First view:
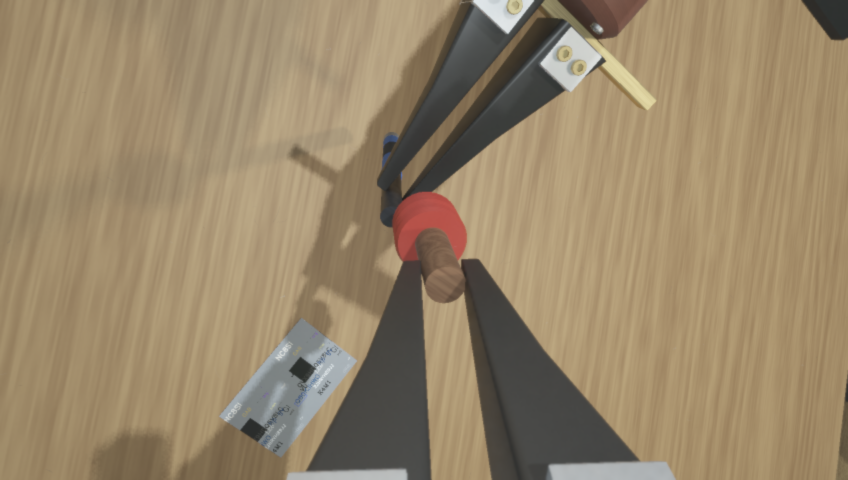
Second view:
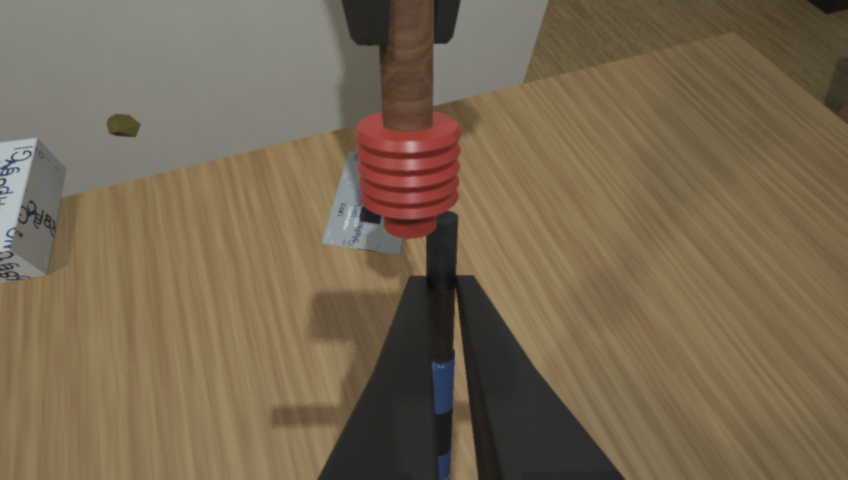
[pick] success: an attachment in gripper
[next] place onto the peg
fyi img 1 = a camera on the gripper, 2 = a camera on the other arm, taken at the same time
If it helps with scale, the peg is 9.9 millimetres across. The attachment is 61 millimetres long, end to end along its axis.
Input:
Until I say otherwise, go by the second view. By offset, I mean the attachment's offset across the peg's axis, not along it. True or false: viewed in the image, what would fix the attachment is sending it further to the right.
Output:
True
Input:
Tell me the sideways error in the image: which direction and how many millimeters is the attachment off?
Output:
Left, 9 mm
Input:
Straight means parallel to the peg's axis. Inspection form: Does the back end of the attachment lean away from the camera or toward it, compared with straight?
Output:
The back end leans 5° toward the camera.
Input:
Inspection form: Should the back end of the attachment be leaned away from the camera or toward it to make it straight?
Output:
The back end should be leaned 5° away from the camera.
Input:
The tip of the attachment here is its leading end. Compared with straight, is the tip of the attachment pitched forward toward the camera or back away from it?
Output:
The tip is pitched back away from the camera.
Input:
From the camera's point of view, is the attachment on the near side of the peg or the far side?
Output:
The near side.
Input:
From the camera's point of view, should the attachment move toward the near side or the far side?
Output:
Toward the far side.
